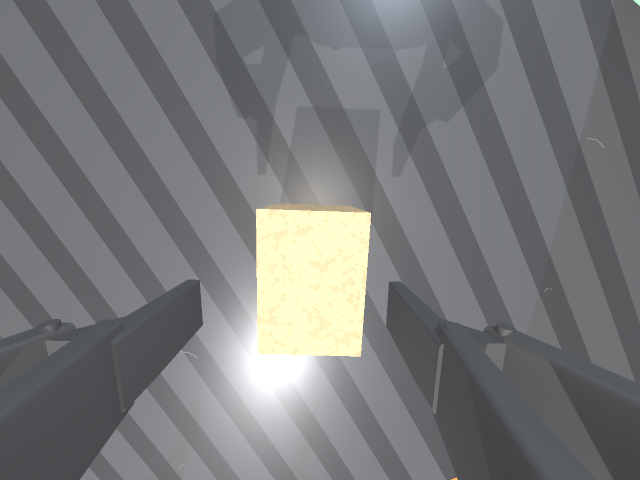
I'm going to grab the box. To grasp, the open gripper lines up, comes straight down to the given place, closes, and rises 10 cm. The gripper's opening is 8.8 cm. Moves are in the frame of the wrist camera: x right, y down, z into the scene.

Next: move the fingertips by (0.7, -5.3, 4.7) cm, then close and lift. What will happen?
It's held firmly, and lifts cleanly.

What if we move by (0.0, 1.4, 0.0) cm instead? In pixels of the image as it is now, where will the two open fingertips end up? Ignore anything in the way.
(201, 332) and (387, 334)

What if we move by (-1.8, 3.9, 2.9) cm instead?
(194, 355) and (343, 356)

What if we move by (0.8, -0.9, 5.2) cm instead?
(249, 270) and (378, 271)
